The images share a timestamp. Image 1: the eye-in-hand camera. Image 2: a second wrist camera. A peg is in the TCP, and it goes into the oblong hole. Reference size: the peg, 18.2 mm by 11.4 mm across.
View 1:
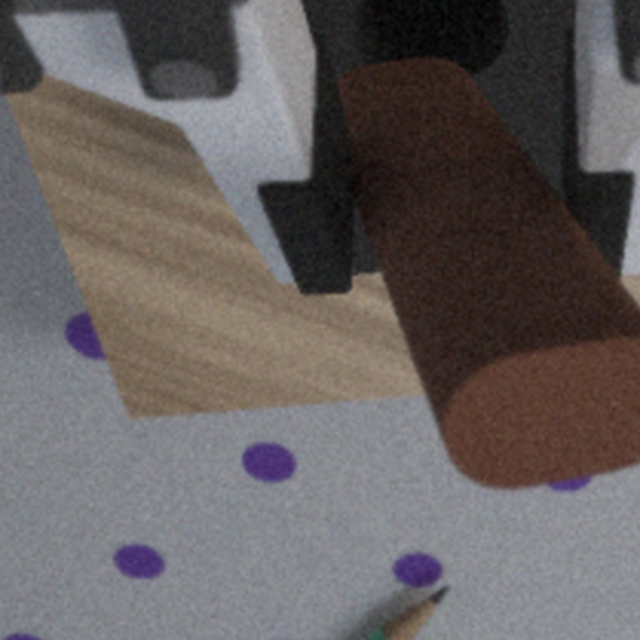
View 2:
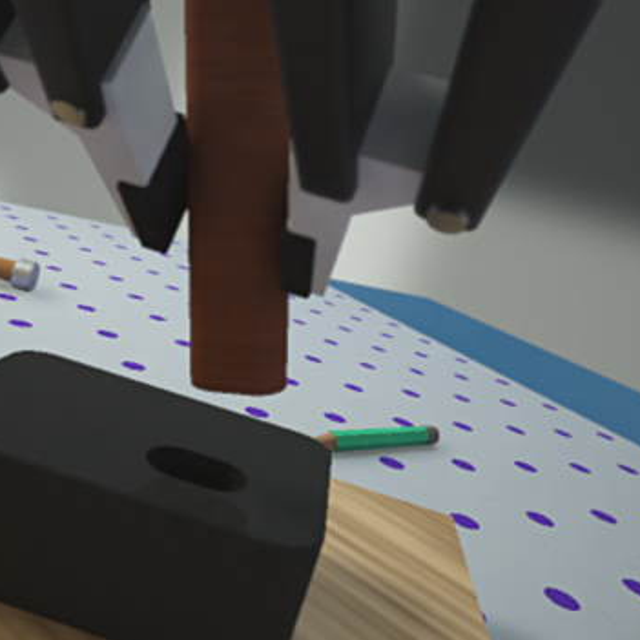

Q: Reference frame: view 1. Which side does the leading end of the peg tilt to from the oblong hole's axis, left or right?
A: left

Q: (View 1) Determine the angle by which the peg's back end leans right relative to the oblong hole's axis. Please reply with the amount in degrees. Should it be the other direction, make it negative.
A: 12

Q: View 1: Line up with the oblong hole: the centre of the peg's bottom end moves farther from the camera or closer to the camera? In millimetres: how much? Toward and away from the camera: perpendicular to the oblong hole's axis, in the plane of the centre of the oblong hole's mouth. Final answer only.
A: 3 mm closer

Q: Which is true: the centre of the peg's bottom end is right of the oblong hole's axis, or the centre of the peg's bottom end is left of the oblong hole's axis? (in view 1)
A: left

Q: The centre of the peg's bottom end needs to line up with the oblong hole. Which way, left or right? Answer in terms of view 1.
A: right

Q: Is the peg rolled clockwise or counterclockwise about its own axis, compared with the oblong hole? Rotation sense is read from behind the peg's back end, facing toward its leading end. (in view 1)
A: clockwise

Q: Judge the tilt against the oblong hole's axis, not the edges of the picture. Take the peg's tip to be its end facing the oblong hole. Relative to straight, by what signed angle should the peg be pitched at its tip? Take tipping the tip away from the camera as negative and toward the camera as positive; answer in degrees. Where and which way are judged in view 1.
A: +9°
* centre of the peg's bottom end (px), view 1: [401, 108]
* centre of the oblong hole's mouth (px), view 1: [430, 30]
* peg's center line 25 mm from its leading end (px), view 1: [444, 187]
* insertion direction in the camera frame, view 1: [0.00, -0.61, 0.79]
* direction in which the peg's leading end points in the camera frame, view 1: [-0.23, -0.50, 0.83]
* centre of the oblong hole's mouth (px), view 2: [197, 468]
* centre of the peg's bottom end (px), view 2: [238, 383]
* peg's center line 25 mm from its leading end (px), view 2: [239, 249]
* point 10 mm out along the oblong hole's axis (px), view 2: [210, 420]
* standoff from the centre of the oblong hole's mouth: 18 mm
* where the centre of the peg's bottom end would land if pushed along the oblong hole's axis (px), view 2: [213, 468]
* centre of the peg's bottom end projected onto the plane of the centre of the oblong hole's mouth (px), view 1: [410, 47]

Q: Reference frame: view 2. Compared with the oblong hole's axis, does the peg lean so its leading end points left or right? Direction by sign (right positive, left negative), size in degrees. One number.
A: 15

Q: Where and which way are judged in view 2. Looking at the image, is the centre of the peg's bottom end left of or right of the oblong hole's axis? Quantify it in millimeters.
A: 3 mm right
